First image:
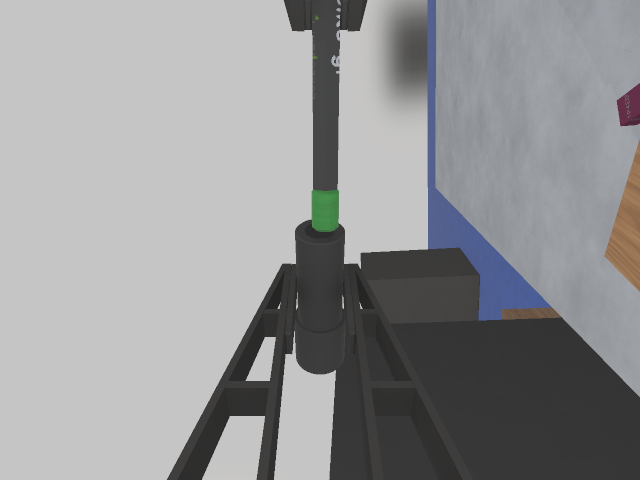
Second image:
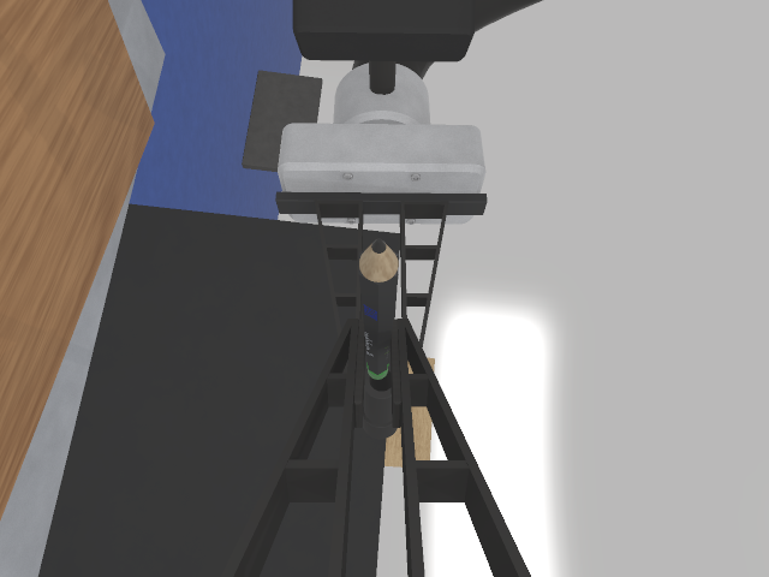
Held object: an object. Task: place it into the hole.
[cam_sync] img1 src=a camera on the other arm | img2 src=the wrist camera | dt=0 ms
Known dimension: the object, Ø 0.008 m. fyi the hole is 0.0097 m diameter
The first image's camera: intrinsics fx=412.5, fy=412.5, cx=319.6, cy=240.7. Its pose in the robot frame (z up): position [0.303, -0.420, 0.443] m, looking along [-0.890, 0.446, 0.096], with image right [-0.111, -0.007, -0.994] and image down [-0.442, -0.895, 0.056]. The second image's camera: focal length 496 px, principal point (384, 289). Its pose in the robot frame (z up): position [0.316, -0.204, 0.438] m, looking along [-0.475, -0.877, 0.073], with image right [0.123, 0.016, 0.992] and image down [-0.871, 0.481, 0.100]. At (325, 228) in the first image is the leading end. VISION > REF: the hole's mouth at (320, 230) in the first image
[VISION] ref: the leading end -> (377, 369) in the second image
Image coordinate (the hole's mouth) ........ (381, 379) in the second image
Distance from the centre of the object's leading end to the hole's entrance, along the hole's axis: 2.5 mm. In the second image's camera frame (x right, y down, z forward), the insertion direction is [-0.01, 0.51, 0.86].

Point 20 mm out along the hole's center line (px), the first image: (320, 170)
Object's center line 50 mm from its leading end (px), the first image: (325, 45)
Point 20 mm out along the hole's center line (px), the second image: (382, 360)
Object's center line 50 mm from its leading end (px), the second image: (378, 342)
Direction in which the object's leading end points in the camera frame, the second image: [-0.01, 0.32, 0.95]
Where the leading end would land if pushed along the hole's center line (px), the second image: (377, 372)
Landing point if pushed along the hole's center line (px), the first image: (325, 235)
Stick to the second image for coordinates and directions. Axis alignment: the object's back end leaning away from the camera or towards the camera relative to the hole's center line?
Towards
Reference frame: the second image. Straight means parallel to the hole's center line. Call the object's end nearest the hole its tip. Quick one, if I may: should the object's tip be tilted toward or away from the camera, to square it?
Toward
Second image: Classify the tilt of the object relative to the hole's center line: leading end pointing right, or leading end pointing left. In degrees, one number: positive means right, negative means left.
0
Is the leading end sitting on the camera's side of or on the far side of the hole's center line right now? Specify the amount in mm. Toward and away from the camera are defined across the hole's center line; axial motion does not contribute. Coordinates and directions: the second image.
Far side, 3 mm
